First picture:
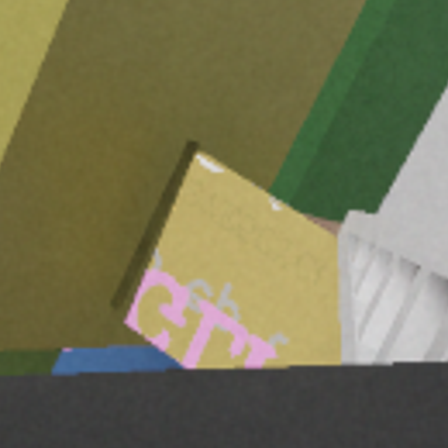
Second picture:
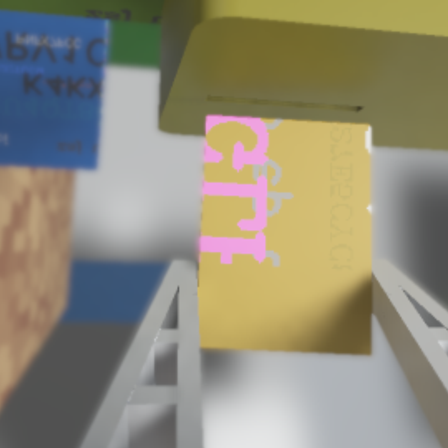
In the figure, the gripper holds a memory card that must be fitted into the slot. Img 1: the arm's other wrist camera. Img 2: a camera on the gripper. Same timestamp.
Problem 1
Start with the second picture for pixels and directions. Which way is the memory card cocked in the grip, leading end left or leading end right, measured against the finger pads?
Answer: right

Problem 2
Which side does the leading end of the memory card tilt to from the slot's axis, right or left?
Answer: right

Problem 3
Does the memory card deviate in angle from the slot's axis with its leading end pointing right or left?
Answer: right

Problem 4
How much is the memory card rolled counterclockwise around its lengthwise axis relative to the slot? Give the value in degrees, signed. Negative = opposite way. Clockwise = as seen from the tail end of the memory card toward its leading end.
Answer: 8

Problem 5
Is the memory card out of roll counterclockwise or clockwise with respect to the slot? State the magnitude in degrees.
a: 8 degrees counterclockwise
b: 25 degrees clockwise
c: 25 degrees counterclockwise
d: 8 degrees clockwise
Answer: a

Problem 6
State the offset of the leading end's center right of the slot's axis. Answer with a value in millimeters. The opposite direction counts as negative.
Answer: 0.2

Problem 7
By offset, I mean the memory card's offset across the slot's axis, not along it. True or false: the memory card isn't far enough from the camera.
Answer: True

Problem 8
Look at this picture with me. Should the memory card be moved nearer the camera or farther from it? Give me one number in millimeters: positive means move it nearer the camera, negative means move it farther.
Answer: -1.1 mm

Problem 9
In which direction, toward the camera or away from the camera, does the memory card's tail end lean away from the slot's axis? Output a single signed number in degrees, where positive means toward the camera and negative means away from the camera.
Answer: -5

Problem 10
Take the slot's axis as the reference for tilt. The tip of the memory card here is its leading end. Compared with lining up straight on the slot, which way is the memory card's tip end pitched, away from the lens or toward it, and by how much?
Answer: Toward the lens, 5°

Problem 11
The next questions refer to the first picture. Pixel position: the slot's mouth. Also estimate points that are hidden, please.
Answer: (152, 229)

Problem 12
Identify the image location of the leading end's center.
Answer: (163, 240)

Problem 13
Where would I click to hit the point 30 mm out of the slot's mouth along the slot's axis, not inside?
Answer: (336, 356)

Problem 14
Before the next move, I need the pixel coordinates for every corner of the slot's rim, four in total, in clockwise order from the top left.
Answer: (188, 139), (200, 143), (119, 311), (106, 311)

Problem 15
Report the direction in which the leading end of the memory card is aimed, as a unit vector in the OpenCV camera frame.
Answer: [-0.80, -0.54, 0.26]

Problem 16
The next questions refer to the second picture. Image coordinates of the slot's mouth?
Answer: (285, 104)

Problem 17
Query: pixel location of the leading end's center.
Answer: (287, 120)

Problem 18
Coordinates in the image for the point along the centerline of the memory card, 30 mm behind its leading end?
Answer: (283, 335)

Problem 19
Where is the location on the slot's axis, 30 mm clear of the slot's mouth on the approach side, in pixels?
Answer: (292, 314)

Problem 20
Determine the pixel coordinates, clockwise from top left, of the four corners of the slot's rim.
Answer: (207, 95), (365, 106), (357, 111), (204, 101)

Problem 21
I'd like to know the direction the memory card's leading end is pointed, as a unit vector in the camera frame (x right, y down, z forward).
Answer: [0.05, -0.98, 0.20]

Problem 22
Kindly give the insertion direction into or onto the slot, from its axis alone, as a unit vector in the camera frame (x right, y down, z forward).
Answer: [0.02, -0.95, 0.30]

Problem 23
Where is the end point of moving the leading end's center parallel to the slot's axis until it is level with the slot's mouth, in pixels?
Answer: (286, 101)

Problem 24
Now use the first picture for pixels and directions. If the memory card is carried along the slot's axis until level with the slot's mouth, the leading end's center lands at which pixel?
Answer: (146, 229)
